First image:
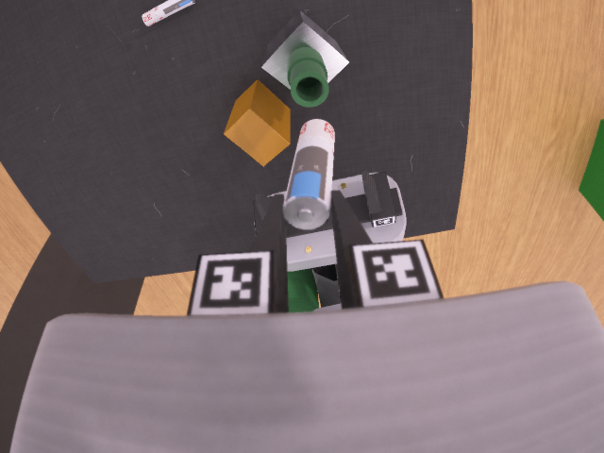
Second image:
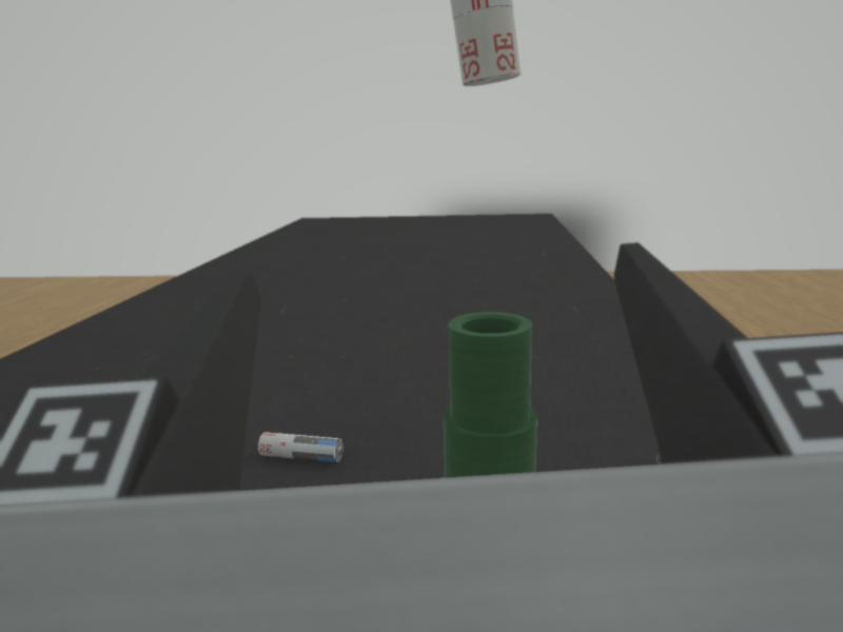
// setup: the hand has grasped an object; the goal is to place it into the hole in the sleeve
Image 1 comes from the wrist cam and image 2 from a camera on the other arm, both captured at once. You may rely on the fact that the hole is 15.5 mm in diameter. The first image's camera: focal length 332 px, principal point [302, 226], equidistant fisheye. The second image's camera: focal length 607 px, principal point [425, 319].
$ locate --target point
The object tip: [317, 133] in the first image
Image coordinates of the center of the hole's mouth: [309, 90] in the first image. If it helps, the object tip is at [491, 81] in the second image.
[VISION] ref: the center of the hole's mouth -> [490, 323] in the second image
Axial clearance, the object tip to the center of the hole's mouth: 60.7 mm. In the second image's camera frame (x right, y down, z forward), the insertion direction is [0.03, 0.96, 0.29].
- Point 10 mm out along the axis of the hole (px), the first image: [310, 96]
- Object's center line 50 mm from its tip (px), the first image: [306, 213]
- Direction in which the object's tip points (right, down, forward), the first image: [0.11, -0.70, 0.71]
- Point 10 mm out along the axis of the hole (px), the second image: [490, 287]
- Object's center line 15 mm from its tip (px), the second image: [483, 14]
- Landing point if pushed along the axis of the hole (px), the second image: [491, 321]
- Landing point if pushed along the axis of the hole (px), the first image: [309, 86]
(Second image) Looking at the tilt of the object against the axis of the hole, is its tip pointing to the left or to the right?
Right
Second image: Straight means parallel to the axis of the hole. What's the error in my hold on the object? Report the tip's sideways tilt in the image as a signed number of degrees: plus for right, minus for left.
8°
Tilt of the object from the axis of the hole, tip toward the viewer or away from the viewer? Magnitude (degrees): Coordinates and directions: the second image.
0°
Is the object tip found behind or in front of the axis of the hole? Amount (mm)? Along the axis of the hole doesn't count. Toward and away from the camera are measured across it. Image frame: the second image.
Behind, 2.3 mm
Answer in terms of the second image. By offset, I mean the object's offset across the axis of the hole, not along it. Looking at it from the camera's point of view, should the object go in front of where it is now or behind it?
front
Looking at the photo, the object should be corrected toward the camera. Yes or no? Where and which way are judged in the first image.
No
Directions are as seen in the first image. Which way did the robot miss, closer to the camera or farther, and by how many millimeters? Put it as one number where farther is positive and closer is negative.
-2.3 mm
